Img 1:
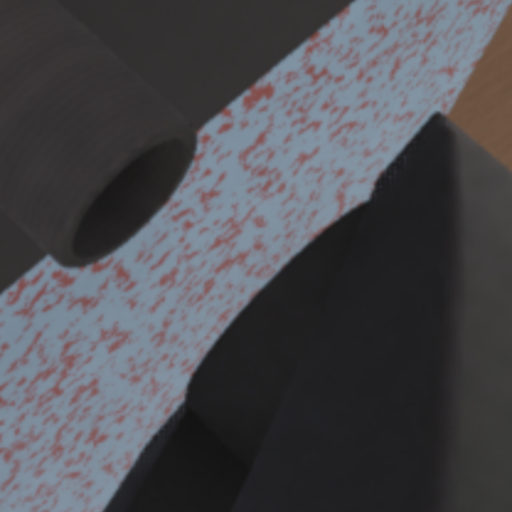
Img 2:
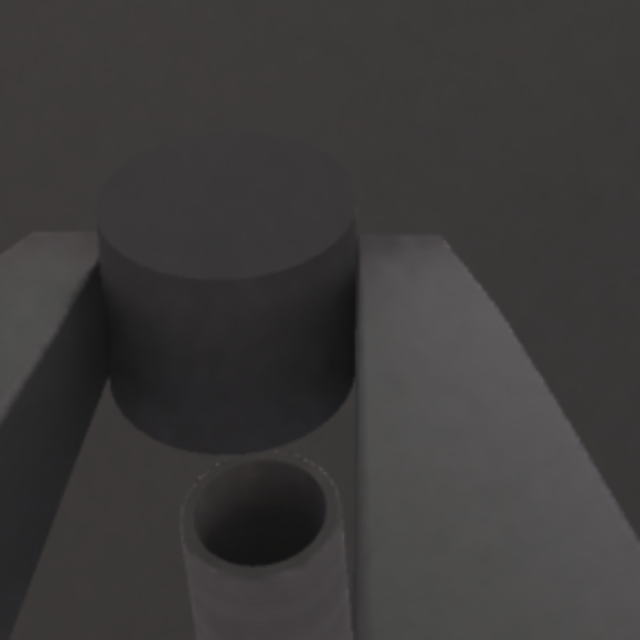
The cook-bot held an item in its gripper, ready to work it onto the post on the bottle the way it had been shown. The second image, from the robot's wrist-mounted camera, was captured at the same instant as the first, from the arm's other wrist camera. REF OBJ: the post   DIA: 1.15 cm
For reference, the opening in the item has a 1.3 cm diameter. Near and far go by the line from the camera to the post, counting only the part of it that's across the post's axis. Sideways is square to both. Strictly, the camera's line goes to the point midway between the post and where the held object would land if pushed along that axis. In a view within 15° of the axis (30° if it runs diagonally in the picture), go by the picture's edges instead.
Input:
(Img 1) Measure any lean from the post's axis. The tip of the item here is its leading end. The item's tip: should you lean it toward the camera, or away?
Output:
away
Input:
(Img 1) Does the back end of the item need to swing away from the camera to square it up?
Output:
No
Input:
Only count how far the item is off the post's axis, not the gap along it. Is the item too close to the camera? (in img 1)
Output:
No.
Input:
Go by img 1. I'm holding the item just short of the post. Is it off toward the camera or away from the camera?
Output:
It's off away from the camera.
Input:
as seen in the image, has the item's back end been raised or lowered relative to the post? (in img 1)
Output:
it's been lowered.
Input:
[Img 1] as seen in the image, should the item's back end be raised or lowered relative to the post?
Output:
it should be raised.
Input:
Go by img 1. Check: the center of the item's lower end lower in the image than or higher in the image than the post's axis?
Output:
higher
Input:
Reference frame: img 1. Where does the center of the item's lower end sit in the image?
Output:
(284, 297)
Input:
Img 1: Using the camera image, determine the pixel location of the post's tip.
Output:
(131, 198)
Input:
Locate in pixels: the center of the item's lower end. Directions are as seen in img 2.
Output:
(233, 370)
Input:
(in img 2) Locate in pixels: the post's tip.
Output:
(260, 511)
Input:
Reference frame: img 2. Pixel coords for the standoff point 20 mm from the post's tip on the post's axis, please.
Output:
(234, 293)
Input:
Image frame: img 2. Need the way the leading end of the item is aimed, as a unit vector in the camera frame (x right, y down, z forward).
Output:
[-0.01, 0.90, 0.43]
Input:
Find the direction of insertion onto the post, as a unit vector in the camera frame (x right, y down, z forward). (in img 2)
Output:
[0.05, 0.87, 0.48]
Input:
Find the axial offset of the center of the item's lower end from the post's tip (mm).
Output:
10.8 mm
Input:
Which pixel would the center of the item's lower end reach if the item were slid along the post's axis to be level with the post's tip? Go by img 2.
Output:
(247, 481)
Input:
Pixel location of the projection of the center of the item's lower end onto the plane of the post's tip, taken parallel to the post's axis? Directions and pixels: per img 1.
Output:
(162, 183)
